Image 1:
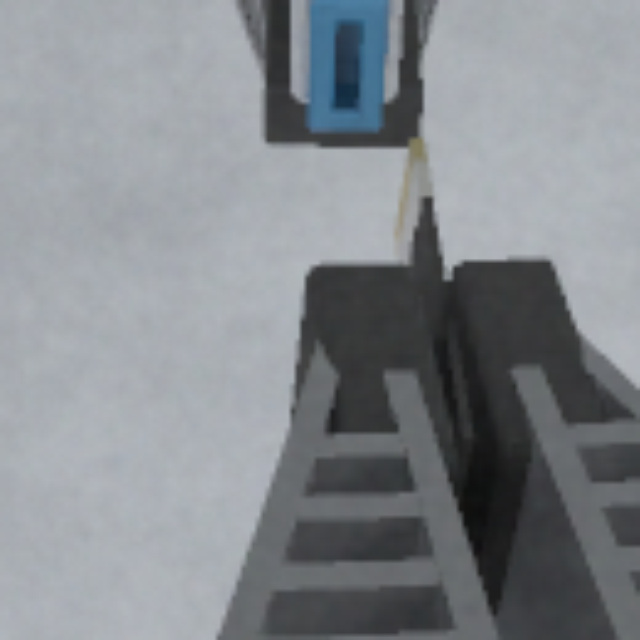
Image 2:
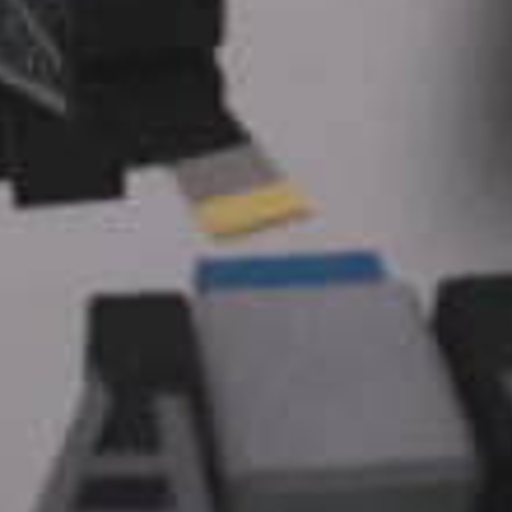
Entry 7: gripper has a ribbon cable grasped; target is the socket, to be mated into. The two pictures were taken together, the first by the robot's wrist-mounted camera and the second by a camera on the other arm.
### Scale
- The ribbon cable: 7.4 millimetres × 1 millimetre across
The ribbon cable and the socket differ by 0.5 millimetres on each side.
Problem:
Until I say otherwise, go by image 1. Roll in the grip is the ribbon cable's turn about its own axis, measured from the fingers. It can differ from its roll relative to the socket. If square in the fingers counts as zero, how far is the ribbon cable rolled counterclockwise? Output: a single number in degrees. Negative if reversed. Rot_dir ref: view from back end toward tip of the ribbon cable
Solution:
-4
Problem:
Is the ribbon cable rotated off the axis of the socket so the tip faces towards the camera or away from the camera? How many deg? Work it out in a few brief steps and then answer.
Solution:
If it were straight, the ribbon cable would be seen about 38° from end-on
It's seen about 24° from end-on
Its back end leans 38 - 24 = 14° towards the camera, so its tip points away from the camera
Answer: away, 14°
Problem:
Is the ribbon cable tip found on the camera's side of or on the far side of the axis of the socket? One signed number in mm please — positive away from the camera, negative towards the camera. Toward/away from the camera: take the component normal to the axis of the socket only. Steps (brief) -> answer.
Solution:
Image 1: tip at (409, 186), socket at (347, 69)
Image 2: tip at (262, 225), socket at (283, 286)
Let g be the gap along the axis, d the offset away from image 1's camera, and s the offset to the right in image 1
s ≈ 4.2 mm
In image 1 it looks 8.5 mm out along the axis: 0.56 g + 0.83 d - 0.02 s = 8.5
In image 2 it looks 4.8 mm out along the axis: 0.61 g - 0.28 d - 0.74 s = 4.8
Solving: g = 13.5 mm, d = 1.2 mm
Answer: 1.2
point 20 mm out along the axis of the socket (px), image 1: (349, 233)
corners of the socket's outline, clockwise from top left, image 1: (336, 23), (361, 23), (357, 113), (333, 113)
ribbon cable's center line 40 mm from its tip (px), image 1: (454, 490)
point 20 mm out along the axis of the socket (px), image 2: (240, 131)
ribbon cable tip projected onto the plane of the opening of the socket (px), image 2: (292, 336)
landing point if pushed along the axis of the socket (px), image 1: (402, 79)
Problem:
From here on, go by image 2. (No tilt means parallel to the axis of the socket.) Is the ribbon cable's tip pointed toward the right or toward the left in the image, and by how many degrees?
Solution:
Toward the right, 13°
